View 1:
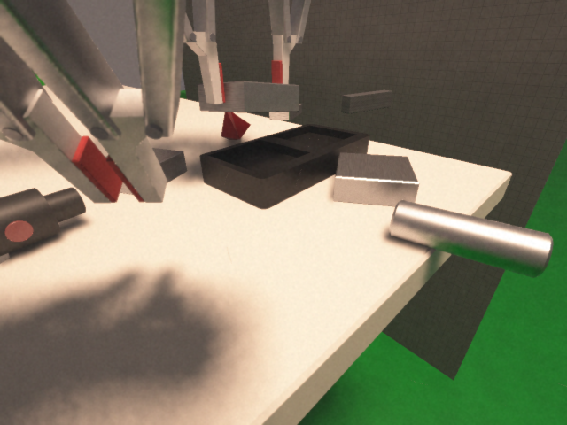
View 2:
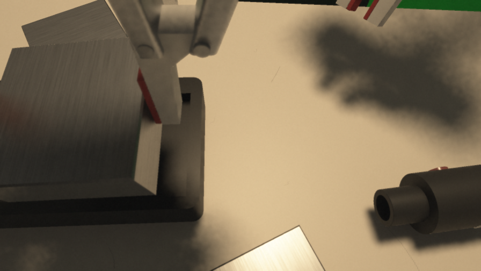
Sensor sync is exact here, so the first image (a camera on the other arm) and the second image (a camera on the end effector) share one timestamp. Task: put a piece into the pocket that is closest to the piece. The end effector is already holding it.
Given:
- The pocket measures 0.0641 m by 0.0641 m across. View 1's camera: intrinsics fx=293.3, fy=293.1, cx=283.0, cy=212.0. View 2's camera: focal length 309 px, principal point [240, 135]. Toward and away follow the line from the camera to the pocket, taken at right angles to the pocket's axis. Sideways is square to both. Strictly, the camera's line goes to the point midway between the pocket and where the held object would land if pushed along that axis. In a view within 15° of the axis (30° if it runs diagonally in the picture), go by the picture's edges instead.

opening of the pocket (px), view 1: [259, 153]
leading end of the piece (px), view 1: [249, 111]
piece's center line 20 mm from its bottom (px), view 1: [248, 86]
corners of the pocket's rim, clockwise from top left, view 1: [207, 155], [260, 139], [310, 152], [257, 173]
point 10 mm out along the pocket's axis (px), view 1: [258, 142]
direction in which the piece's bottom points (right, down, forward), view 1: [-0.01, 0.94, 0.35]
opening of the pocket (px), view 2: [129, 141]
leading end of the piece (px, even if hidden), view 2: [94, 129]
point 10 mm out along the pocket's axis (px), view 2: [123, 132]
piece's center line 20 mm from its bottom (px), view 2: [66, 106]
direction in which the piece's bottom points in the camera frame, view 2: [0.10, 0.41, 0.91]
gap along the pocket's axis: 34.2 mm
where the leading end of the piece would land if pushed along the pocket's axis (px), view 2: [120, 162]
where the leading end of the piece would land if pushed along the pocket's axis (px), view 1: [252, 150]

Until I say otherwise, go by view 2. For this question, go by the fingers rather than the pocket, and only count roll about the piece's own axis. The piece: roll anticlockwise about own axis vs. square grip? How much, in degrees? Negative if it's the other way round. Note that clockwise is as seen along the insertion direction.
0

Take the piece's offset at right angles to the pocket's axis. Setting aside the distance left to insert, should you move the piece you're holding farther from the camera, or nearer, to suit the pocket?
Farther

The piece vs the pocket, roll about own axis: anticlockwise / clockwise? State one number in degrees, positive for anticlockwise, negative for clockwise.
-1

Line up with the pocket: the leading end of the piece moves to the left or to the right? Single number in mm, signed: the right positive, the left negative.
10.0

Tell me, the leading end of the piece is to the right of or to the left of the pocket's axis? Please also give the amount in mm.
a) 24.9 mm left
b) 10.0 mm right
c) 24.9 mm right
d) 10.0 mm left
d

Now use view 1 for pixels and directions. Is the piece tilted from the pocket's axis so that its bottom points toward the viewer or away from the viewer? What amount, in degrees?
toward, 9 degrees
